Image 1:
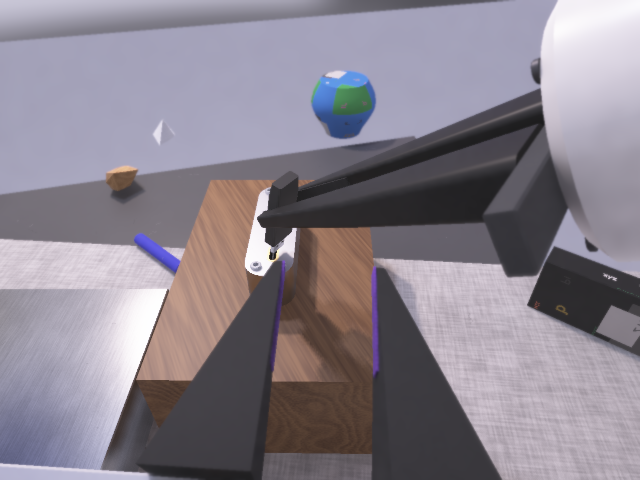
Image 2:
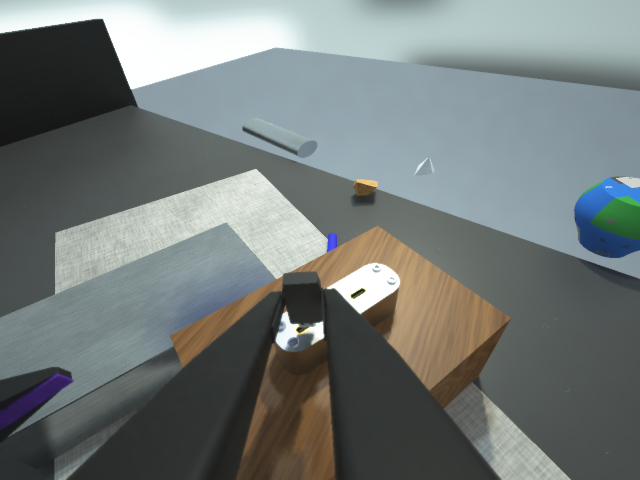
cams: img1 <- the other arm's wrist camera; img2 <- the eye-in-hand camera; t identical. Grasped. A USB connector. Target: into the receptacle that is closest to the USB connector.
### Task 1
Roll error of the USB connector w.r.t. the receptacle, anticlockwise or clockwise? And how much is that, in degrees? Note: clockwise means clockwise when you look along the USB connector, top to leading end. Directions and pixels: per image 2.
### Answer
clockwise, 34°

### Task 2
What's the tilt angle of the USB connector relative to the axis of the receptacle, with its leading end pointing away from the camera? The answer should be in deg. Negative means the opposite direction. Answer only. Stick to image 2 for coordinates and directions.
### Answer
+11

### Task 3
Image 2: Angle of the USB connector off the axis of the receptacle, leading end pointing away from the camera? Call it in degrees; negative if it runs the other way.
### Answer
+11

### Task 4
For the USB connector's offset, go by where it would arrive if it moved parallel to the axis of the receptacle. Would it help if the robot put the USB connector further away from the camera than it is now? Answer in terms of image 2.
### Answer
Yes

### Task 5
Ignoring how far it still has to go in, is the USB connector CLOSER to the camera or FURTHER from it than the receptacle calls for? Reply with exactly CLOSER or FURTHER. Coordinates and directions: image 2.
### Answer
CLOSER
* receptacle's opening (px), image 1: (273, 253)
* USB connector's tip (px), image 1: (277, 247)
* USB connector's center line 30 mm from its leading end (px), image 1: (283, 197)
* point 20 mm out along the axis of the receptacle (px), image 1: (269, 218)
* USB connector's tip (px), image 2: (307, 324)
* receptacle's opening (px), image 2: (305, 326)
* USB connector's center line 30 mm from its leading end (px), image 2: (302, 291)
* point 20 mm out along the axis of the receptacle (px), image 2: (301, 298)
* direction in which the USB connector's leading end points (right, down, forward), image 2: [0.04, 0.61, 0.79]
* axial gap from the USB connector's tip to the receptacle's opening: 3.5 mm
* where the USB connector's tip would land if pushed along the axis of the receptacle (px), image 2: (307, 329)
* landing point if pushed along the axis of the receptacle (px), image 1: (277, 253)
